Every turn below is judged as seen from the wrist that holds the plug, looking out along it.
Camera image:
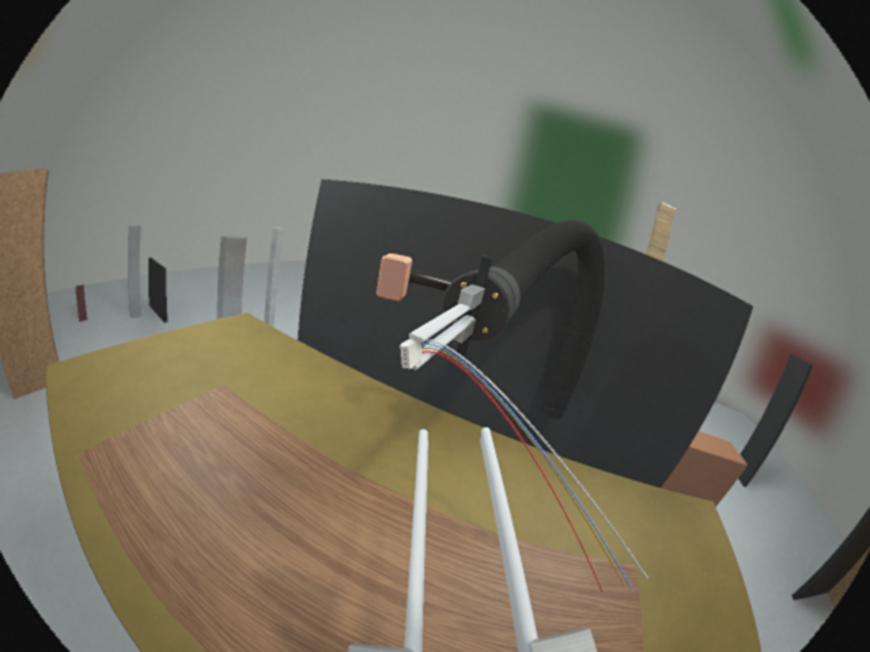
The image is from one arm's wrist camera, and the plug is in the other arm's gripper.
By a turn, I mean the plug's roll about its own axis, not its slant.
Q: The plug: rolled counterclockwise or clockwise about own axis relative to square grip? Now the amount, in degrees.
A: 16.6 degrees clockwise
